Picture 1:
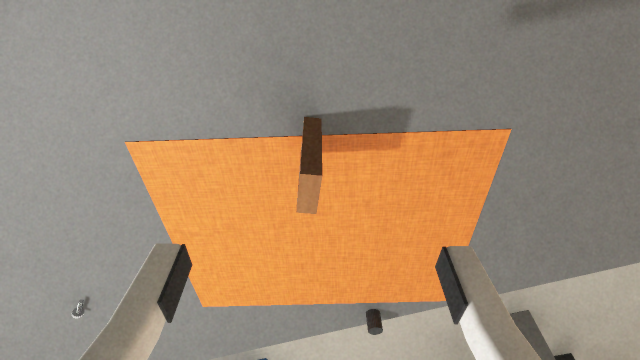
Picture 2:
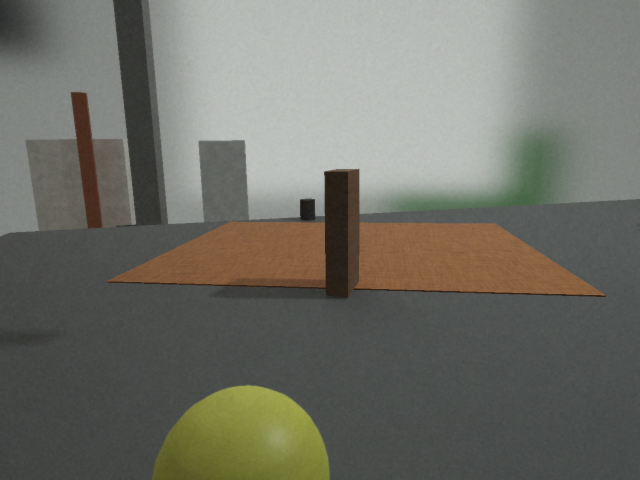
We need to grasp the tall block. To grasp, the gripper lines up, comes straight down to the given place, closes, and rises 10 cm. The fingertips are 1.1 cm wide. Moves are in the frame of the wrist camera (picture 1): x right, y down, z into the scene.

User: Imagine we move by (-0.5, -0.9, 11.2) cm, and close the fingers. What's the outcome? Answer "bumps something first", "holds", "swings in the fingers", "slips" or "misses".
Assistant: misses

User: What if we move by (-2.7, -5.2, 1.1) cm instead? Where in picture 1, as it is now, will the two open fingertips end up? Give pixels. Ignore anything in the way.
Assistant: (129, 107) and (356, 110)

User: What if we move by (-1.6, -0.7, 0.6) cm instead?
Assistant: (151, 231) and (387, 233)

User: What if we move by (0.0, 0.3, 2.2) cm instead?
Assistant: (210, 250) and (418, 251)

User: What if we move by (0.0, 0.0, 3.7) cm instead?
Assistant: (221, 235) and (409, 237)

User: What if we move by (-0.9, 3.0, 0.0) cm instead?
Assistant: (162, 342) and (411, 343)

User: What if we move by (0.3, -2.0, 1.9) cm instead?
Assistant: (215, 194) and (429, 196)

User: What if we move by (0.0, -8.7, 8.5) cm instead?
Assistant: (245, 76) and (387, 78)

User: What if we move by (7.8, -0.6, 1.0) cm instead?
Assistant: (410, 231) and (637, 234)
